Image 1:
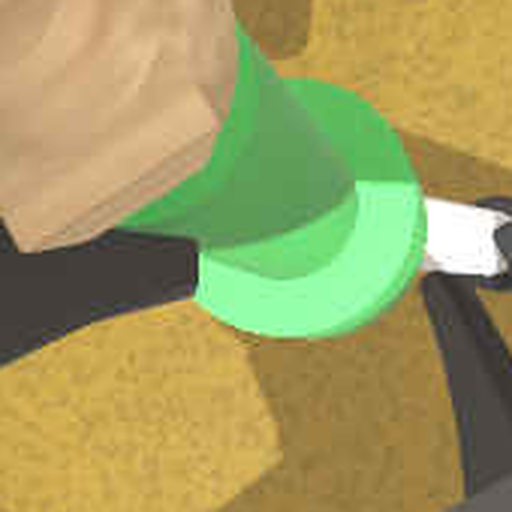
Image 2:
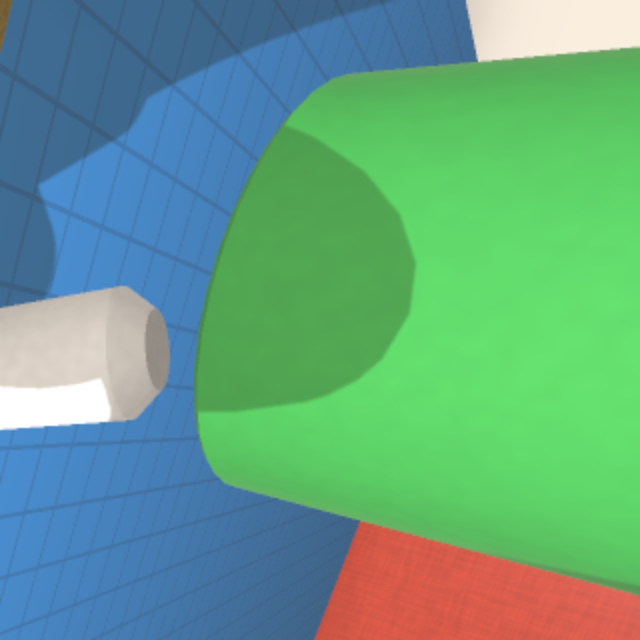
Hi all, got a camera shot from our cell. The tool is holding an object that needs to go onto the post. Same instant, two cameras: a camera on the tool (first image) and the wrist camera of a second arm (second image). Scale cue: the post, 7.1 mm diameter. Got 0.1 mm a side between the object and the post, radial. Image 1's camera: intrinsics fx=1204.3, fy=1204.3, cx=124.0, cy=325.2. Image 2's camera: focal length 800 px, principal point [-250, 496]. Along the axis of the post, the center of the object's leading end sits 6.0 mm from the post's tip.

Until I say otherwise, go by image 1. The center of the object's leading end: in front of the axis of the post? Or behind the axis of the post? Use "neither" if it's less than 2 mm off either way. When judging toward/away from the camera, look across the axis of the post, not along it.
neither
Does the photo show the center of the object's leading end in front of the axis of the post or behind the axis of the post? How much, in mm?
behind, 2 mm
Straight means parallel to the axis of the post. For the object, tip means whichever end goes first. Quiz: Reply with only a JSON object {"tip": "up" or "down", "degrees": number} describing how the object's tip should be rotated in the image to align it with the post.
{"tip": "up", "degrees": 5}
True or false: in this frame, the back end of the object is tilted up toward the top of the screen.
True
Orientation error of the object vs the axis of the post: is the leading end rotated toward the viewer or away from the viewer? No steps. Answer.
away
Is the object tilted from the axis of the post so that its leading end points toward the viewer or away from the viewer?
away
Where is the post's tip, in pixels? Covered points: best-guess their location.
[364, 225]
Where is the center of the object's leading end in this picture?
[315, 229]
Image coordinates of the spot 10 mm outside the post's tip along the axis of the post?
[311, 218]
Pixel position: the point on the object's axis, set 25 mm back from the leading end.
[264, 192]
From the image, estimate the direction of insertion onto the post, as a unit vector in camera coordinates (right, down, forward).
[0.60, -0.01, 0.80]
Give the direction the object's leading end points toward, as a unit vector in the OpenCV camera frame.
[0.29, 0.02, 0.96]
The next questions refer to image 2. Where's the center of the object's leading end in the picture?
[296, 296]
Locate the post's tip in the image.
[157, 349]
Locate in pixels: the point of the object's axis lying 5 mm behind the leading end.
[425, 308]
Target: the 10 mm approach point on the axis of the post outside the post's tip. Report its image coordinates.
[404, 318]
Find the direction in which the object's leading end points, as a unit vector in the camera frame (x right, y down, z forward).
[-0.59, -0.29, 0.75]
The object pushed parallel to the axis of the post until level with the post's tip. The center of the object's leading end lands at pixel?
[159, 317]
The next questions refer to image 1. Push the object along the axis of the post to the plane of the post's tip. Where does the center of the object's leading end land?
[347, 233]
